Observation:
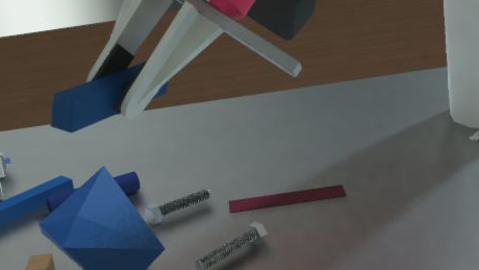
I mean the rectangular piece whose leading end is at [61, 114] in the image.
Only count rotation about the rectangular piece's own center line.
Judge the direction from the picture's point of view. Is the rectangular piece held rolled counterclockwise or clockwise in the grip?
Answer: counterclockwise
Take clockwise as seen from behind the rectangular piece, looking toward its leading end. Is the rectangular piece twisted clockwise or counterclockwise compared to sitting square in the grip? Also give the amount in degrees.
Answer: 18° clockwise
